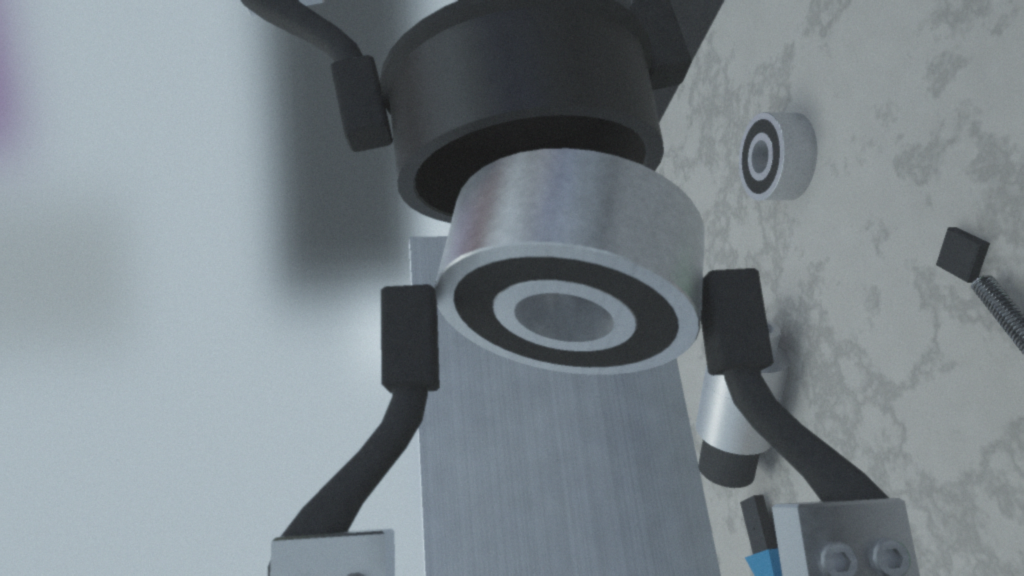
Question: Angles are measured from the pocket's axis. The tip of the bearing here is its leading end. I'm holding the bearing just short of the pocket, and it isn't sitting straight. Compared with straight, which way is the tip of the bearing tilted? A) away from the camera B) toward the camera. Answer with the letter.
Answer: A
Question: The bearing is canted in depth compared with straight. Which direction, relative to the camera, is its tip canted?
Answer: Away from the camera
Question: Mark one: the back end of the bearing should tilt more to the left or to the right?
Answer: right
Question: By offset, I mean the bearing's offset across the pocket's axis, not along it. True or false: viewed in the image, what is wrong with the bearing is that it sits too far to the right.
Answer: True
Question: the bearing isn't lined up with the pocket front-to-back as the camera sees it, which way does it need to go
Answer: back, away from the camera
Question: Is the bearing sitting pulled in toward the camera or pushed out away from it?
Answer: Pulled in toward the camera, 6 mm.
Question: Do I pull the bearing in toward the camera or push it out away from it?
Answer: Push it out away from the camera, 6 mm.
